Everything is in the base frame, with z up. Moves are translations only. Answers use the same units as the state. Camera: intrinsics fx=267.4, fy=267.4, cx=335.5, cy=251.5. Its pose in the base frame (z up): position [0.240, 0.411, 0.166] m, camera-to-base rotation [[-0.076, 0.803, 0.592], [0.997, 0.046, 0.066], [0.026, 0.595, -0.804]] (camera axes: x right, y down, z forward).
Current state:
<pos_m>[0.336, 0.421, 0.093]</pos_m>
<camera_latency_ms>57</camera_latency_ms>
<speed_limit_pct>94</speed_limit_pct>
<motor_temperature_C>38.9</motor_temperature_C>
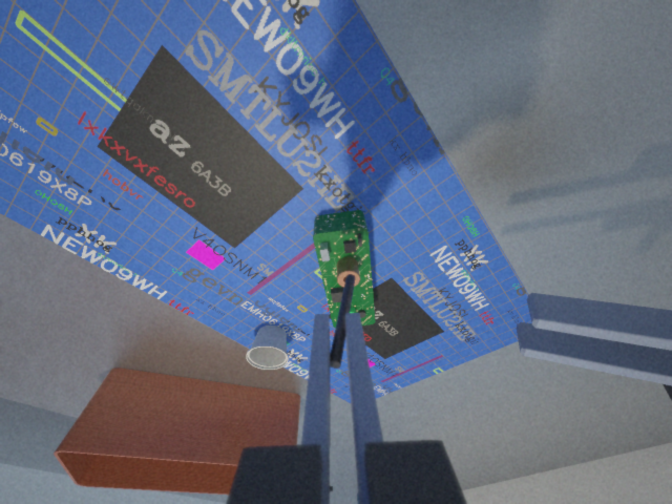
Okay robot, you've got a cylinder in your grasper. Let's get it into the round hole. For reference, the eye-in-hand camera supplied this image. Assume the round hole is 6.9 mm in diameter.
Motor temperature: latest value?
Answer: 38.9 C

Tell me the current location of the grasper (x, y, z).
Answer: [0.336, 0.421, 0.093]
